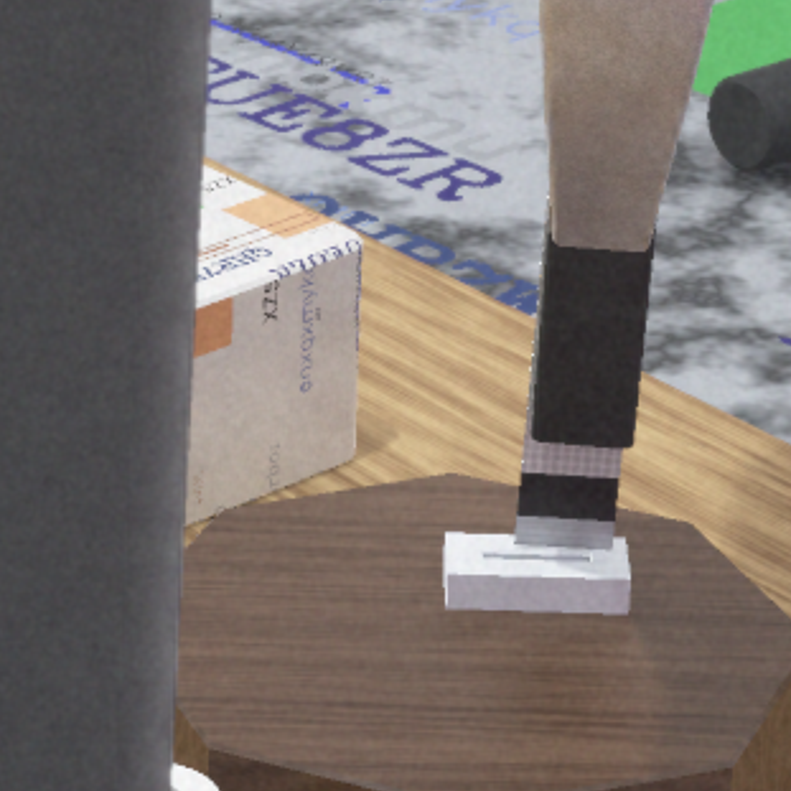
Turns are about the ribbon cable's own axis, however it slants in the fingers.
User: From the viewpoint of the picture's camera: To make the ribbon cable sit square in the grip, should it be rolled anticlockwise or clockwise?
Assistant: Clockwise
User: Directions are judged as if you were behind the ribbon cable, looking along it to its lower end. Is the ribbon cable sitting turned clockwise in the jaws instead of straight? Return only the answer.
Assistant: No
